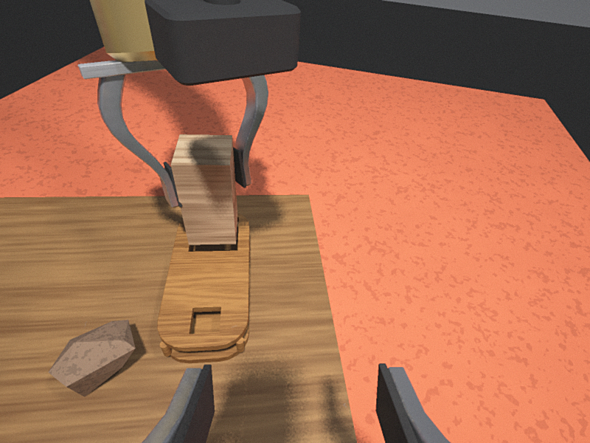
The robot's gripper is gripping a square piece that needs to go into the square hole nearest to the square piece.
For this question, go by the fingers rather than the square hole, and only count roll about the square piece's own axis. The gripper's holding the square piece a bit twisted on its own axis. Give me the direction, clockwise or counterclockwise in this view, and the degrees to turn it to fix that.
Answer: Counterclockwise, 26.6°
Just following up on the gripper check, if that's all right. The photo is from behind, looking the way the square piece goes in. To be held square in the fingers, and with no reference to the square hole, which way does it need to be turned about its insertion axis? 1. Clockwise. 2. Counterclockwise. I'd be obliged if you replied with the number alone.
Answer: 2
